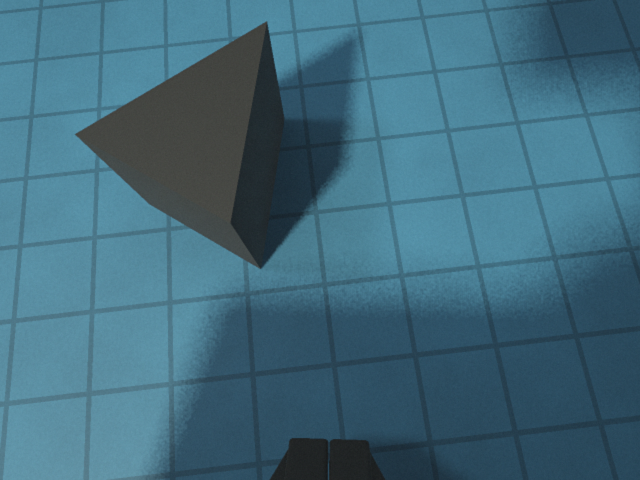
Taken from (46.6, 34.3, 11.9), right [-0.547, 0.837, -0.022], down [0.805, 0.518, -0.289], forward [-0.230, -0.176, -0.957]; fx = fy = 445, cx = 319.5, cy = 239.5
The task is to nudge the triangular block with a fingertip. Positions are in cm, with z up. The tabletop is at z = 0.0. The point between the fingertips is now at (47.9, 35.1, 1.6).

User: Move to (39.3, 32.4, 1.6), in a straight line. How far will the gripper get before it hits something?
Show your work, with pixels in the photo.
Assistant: Path of the gripper's tip: (328, 450) to (420, 96)
Height above the table: 1.6 cm to 1.6 cm
Nothing is in the way.
Answer: All the way

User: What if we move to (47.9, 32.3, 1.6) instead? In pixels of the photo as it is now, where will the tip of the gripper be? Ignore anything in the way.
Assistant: (223, 375)

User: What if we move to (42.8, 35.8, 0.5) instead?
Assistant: (458, 280)

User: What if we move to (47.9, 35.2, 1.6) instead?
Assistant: (332, 452)
